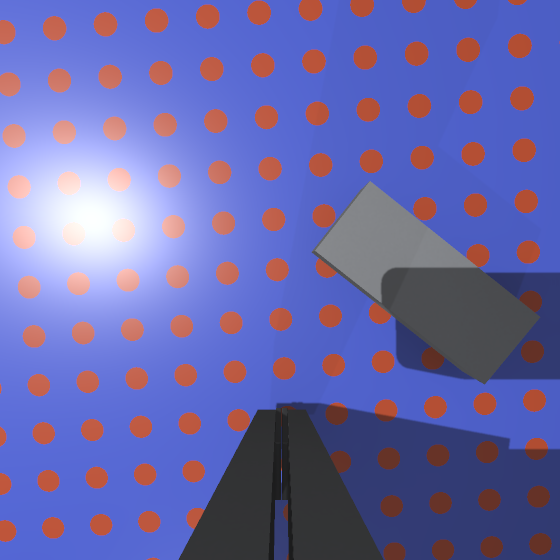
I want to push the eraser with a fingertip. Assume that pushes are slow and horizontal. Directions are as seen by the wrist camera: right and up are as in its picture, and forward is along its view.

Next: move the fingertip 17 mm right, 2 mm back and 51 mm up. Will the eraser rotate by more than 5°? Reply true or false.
true

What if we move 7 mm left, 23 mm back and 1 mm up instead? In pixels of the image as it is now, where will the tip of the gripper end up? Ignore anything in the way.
[249, 473]

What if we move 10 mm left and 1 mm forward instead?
[242, 431]
